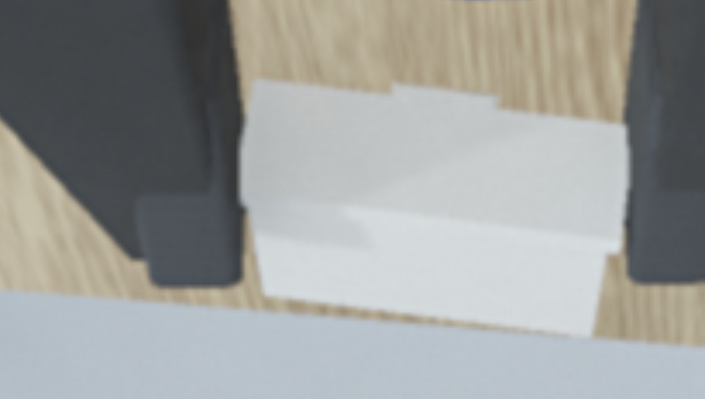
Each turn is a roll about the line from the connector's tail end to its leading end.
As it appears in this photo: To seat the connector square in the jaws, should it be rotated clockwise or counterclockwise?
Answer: Counterclockwise

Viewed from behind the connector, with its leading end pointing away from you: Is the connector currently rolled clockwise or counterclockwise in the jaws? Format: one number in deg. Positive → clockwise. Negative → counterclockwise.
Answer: 8

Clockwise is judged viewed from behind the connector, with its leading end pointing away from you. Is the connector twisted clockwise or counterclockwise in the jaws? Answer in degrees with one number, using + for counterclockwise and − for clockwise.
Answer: -8

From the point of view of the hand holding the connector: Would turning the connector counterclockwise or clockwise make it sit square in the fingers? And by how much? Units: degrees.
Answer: Counterclockwise, 8 degrees
